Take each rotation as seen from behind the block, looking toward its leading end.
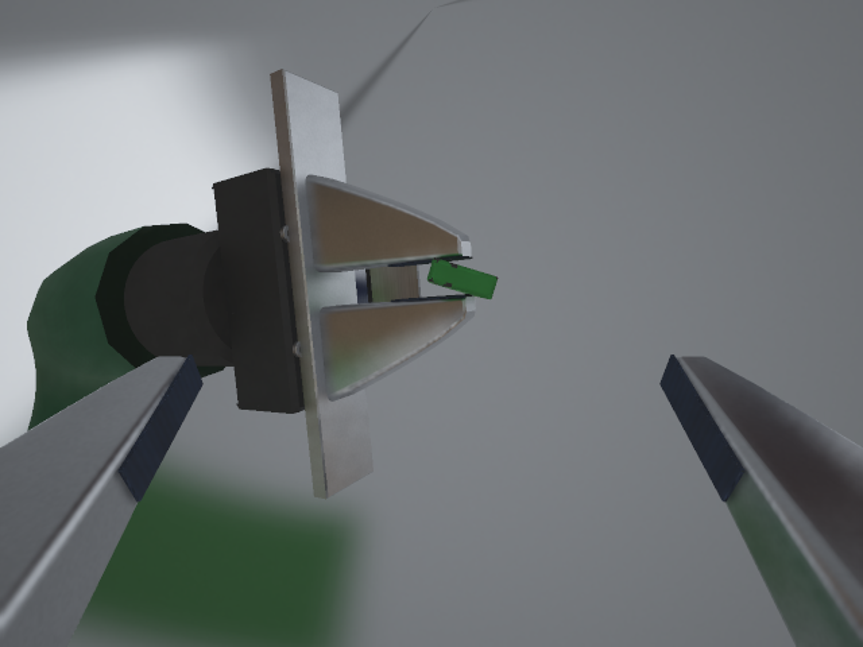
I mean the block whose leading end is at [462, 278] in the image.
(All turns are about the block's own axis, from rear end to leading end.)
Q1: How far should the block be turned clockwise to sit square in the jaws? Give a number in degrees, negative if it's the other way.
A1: 21.6

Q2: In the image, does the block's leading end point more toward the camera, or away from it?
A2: toward
